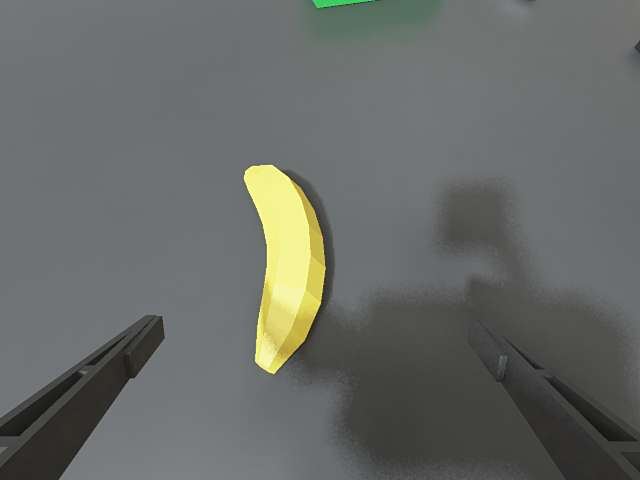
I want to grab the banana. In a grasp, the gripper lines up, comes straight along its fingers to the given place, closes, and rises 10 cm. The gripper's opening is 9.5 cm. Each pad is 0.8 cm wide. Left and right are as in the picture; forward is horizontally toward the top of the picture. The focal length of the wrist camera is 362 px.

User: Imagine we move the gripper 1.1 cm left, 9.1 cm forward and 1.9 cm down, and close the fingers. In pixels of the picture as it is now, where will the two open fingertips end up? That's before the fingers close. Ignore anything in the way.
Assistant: [198, 163] and [390, 165]

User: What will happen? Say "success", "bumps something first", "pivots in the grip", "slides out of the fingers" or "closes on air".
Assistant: closes on air
